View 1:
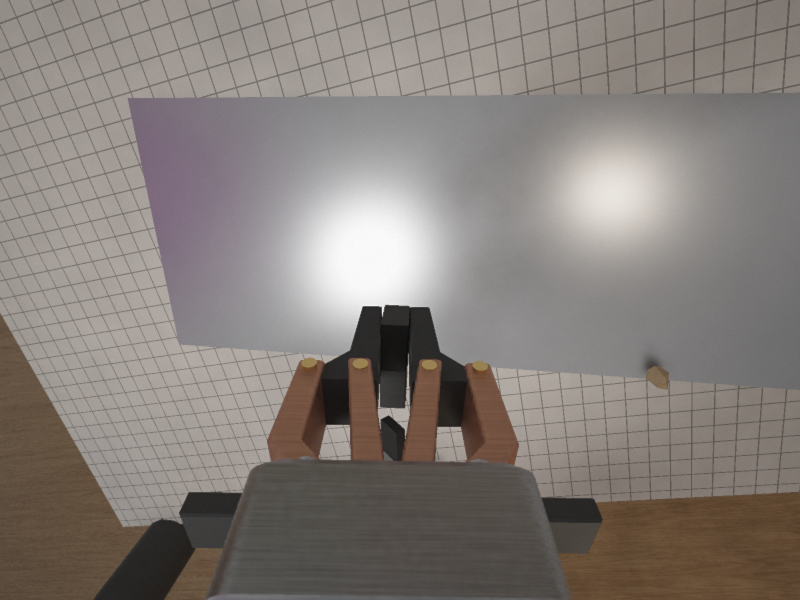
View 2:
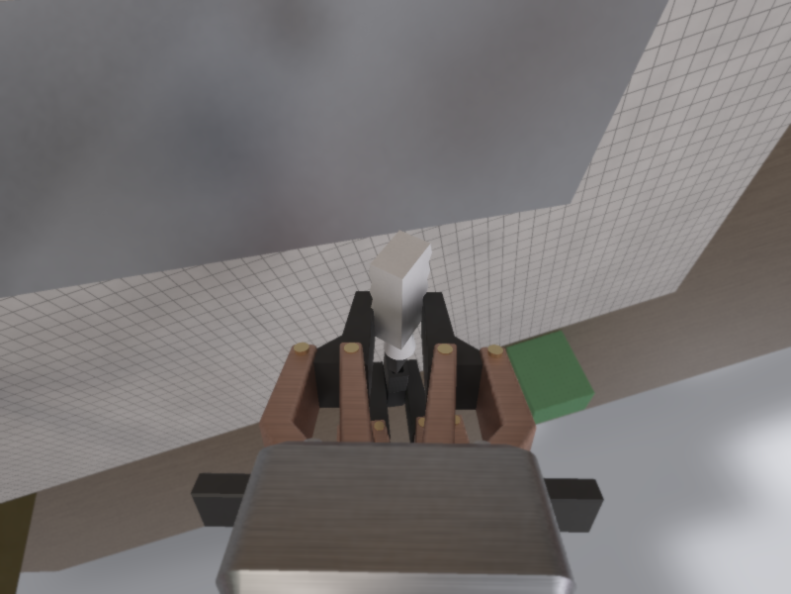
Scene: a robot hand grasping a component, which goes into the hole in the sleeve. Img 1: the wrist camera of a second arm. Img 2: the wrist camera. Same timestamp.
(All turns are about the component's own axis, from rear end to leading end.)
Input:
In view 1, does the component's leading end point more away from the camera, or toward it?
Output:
toward
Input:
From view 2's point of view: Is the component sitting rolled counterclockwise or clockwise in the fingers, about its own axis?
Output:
clockwise
